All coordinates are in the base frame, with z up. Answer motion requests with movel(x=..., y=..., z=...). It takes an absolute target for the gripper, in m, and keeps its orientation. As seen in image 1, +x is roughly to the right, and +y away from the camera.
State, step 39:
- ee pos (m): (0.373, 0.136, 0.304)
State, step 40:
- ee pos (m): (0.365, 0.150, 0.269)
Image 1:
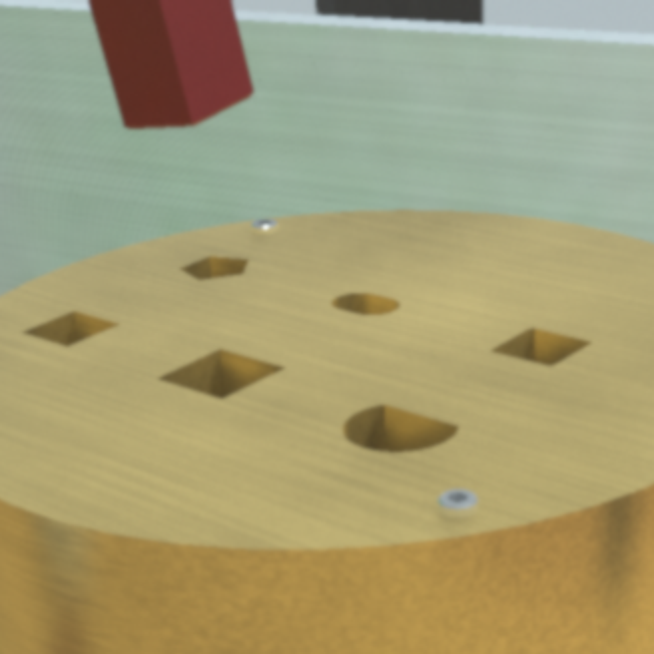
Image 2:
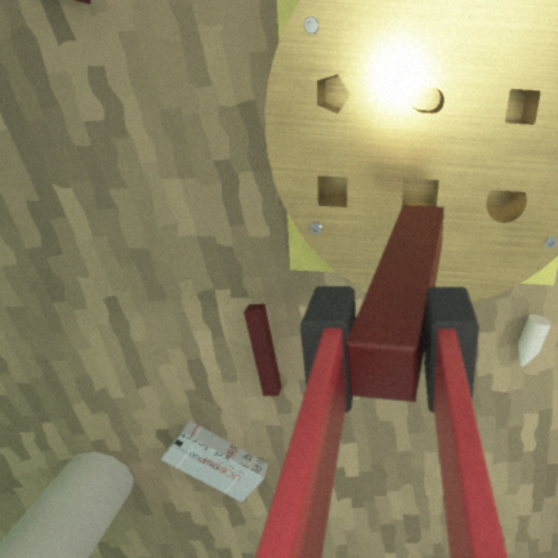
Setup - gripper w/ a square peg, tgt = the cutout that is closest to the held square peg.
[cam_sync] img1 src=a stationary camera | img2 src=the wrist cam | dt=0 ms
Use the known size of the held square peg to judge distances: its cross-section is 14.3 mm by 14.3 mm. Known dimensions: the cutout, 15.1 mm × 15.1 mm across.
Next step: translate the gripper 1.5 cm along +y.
movel(x=0.365, y=0.165, z=0.269)
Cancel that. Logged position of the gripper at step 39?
(0.373, 0.136, 0.304)
